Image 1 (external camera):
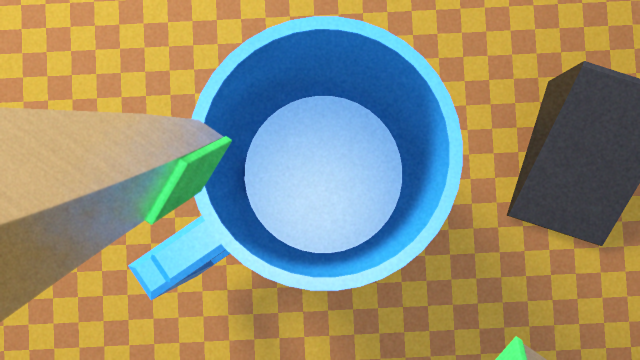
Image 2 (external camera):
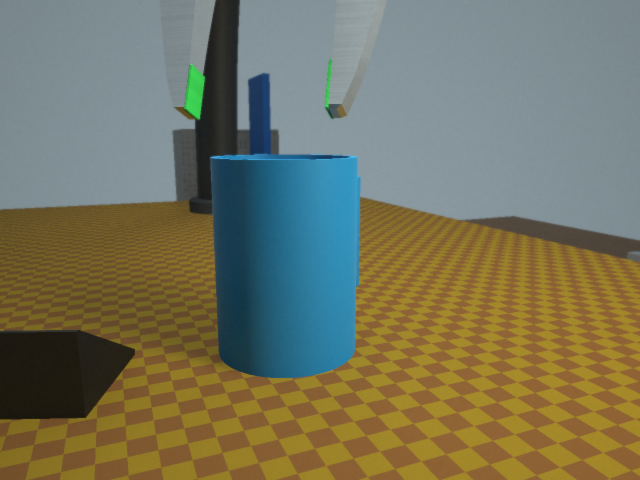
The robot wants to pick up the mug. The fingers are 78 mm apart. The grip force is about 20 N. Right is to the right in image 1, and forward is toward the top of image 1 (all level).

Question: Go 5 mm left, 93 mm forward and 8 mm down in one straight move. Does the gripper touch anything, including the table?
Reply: No.
